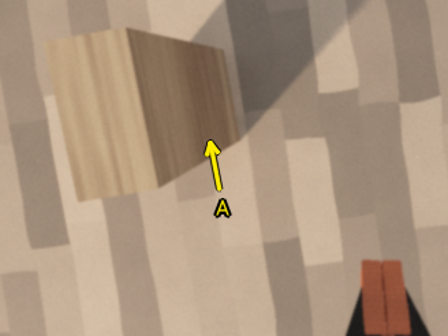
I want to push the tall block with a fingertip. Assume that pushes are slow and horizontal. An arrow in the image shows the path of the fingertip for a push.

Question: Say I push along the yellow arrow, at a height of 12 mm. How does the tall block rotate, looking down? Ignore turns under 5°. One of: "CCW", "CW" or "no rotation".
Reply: no rotation
